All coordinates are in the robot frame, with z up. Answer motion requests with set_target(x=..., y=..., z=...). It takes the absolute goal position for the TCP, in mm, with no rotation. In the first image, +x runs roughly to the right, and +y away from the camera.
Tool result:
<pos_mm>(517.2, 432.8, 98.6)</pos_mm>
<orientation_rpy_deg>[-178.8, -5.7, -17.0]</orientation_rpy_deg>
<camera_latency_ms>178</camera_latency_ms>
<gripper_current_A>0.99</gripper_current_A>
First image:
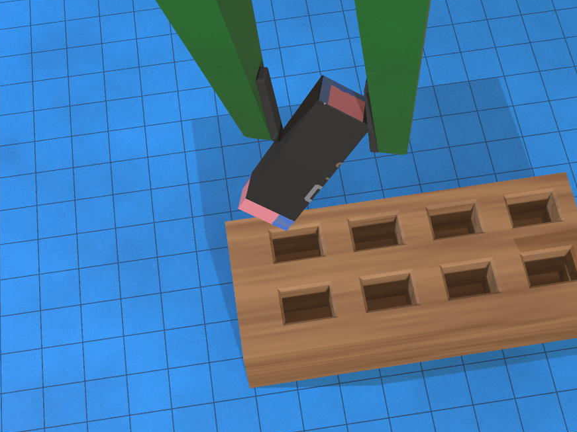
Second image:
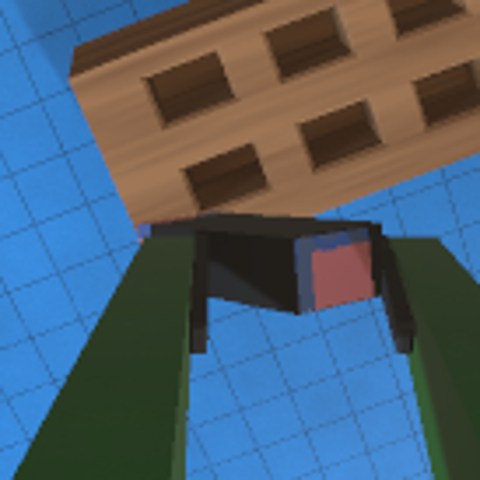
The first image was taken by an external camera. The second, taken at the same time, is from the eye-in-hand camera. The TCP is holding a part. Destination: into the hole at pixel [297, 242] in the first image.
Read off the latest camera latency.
178 ms

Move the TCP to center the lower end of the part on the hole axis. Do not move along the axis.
set_target(x=526.0, y=444.4, z=98.6)

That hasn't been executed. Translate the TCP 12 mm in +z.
set_target(x=517.2, y=432.8, z=110.6)
